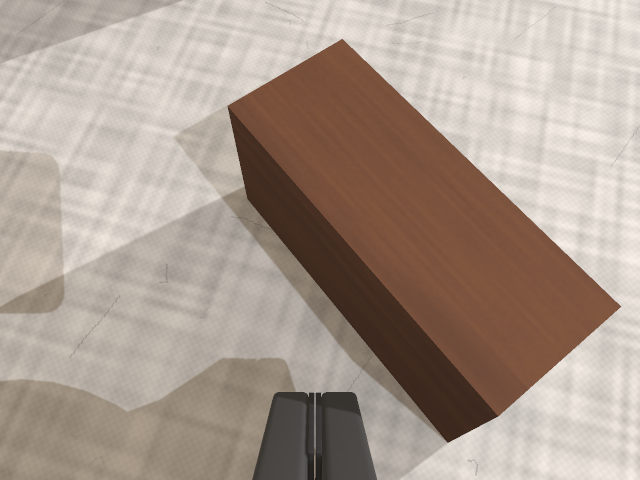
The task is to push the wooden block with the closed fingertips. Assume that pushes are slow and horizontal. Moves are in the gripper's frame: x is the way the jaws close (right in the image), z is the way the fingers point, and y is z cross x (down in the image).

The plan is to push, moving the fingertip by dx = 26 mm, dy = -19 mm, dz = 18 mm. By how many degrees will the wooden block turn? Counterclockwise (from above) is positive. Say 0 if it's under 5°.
27

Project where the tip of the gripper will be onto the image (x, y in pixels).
[443, 309]

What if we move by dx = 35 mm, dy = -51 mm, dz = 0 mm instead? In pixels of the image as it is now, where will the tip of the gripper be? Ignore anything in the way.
[536, 174]
